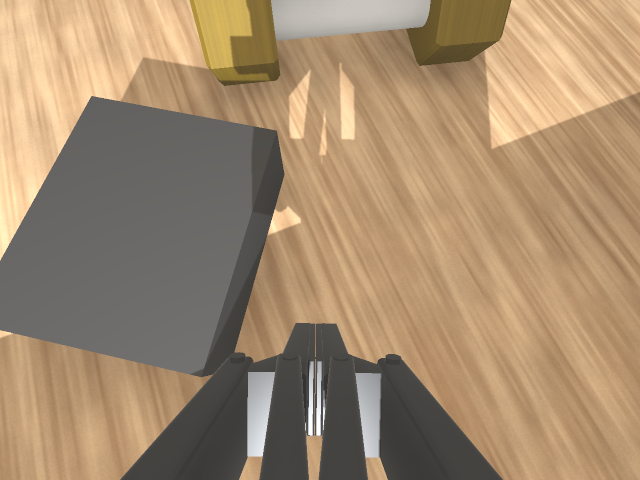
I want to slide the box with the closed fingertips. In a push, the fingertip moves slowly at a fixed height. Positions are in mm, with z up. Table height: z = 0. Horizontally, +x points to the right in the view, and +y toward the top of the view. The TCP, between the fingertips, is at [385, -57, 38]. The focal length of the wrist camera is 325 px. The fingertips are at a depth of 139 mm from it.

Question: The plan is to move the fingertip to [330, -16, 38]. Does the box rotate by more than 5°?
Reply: No.
